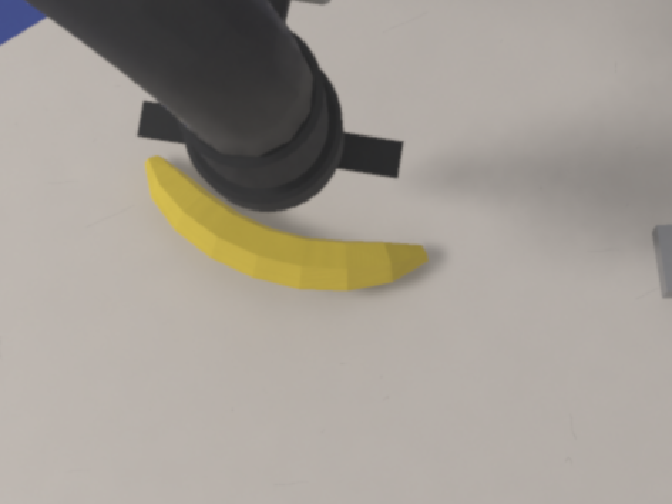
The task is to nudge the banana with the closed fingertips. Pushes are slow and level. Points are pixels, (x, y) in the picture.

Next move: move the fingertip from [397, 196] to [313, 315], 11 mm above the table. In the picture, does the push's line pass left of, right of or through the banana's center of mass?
Right of it

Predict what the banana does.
It slides, and turns clockwise by about 40° (seen from above).
